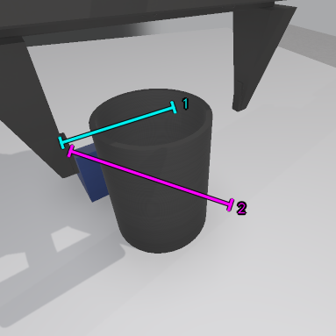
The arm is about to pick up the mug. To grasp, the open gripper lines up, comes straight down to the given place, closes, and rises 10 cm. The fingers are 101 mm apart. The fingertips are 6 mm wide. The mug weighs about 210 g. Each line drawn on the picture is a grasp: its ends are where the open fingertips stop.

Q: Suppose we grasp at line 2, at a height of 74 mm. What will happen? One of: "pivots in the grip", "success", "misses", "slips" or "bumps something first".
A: slips
